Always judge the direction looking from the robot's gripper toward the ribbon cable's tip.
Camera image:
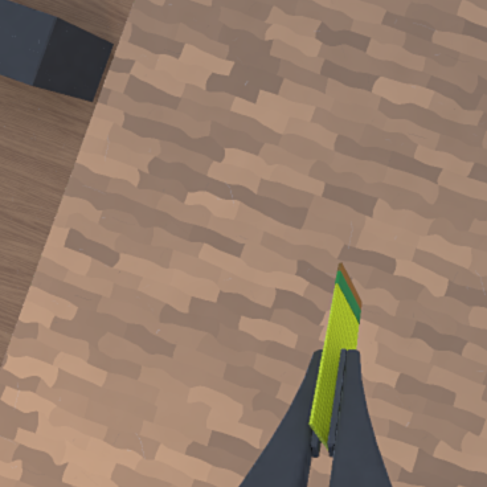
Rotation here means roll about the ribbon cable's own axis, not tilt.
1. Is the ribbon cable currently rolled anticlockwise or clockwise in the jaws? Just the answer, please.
anticlockwise
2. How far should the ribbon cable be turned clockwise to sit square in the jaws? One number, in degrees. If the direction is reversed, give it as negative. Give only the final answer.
19
